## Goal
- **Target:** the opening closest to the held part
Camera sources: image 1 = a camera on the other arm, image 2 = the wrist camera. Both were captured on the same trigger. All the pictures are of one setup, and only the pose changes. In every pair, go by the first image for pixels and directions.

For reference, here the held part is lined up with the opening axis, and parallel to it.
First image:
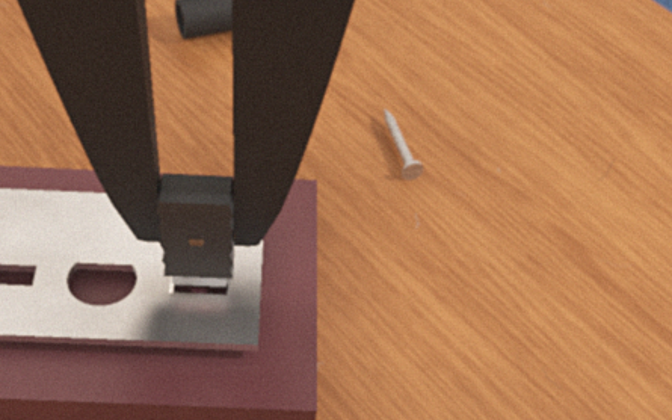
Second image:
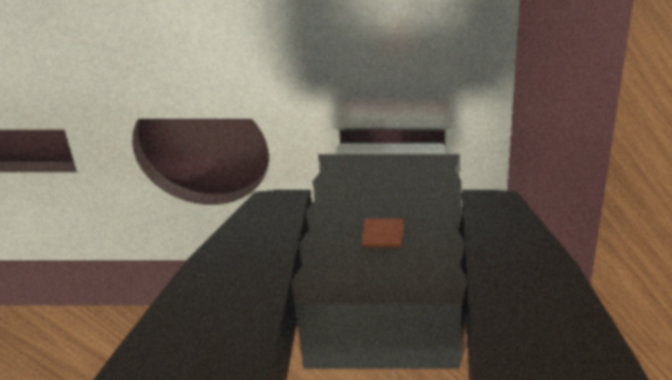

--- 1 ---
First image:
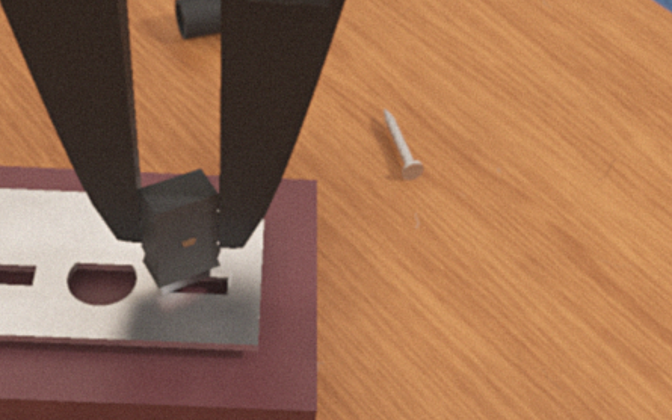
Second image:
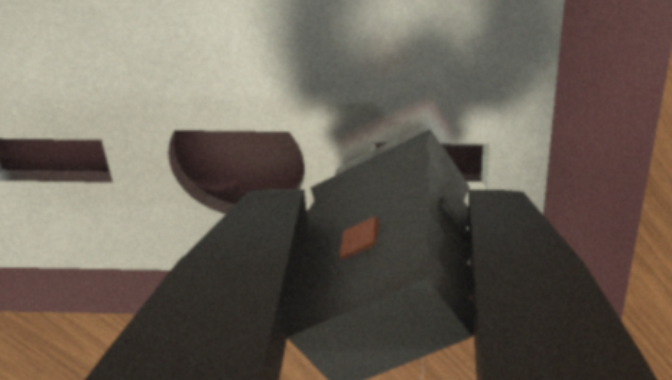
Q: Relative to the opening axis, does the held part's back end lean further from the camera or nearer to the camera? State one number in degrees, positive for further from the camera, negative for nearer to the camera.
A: 0
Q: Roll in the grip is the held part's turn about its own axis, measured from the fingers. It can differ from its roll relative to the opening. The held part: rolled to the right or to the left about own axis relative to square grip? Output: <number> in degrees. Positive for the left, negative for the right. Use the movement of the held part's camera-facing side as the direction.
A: -30
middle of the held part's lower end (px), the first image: [182, 278]
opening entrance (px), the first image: [200, 282]
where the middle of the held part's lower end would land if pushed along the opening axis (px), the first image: [182, 279]

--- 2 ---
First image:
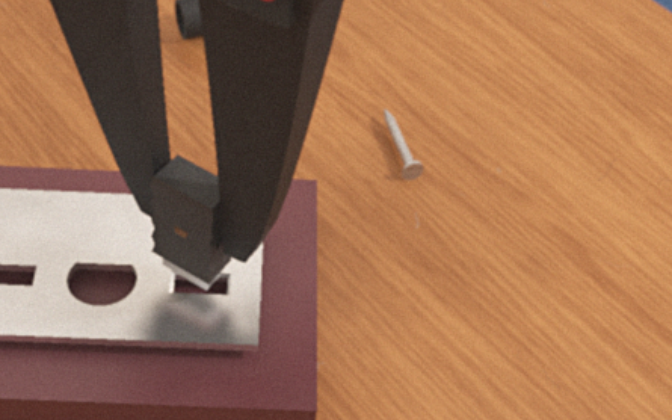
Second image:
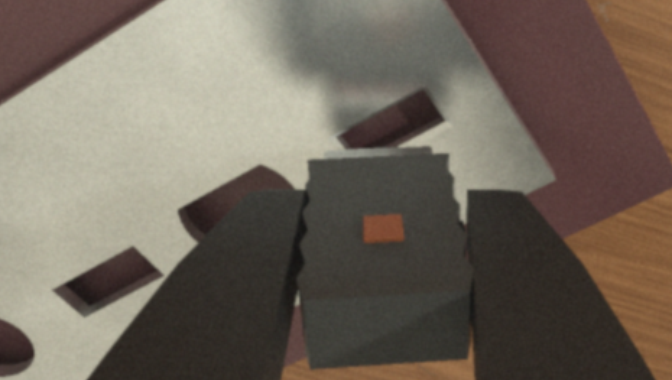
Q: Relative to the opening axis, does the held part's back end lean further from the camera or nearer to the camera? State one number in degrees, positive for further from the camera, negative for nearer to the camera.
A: 0
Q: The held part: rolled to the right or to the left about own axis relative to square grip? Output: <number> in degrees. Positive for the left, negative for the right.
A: 0
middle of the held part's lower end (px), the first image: [190, 271]
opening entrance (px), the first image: [200, 282]
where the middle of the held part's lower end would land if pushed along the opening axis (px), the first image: [191, 285]
